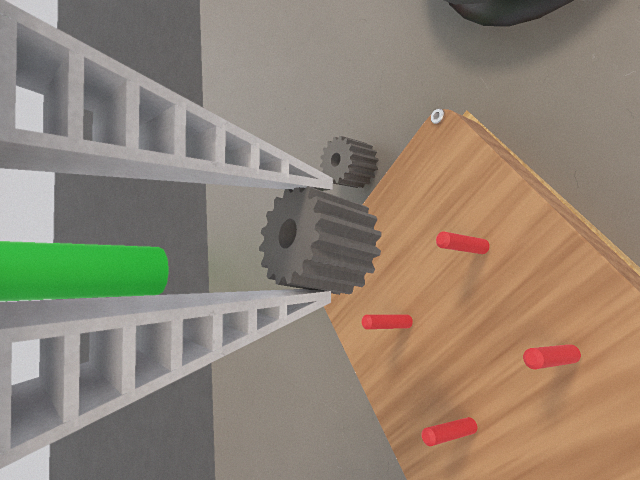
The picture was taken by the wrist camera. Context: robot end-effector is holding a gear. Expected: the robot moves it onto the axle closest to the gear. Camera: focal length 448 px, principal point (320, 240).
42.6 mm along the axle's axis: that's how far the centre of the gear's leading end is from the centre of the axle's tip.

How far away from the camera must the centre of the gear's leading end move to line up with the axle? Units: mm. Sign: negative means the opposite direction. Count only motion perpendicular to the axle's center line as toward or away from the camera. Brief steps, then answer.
Leading end at (347, 248), axle at (440, 239)
Gap along the axis ≈ 42.6 mm
Pushed straight on, it lands at (445, 260)
Its miss has a component of 7.5 px nearer to the camera
Scale that way ≈ 2.58 px/mm
Offset = 7.5 / 2.58 = 2.9 mm
Answer: 2.9
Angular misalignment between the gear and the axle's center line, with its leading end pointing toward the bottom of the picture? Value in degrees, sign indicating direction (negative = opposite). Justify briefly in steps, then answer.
Leading end at (347, 248)
10 mm back along its center line: (318, 241)
If it were straight, that would be at (317, 245)
The difference has a component of 3.8 px toward the top of the picture
At about 4.02 px/mm, that's 3.8 / 4.02 = 0.9 mm
Its tail end leans asin(0.9 / 10) = 5° that way, so its leading end points toward the bottom of the picture
Answer: 5
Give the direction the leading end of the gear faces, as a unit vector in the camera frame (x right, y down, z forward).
[0.76, 0.20, 0.61]
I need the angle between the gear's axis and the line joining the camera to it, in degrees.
48
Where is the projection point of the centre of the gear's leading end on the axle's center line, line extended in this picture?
(343, 223)
